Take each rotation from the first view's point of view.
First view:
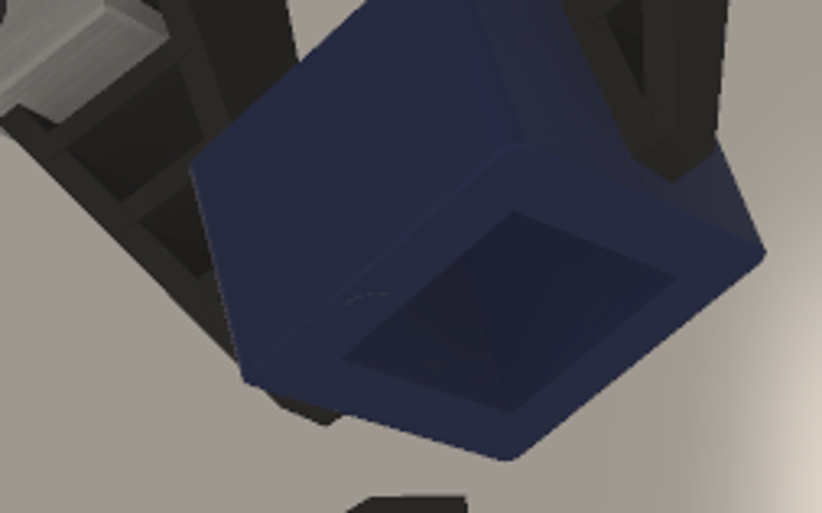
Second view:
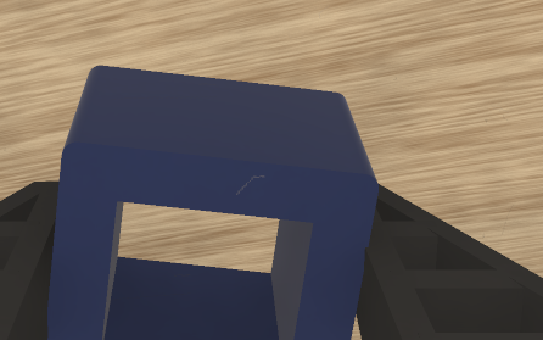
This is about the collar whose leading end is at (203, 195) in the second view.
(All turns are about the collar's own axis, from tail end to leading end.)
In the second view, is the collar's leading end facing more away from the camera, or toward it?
Away
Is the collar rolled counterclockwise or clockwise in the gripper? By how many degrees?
7 degrees counterclockwise
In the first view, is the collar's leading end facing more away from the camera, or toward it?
Toward
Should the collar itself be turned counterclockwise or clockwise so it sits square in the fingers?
Clockwise
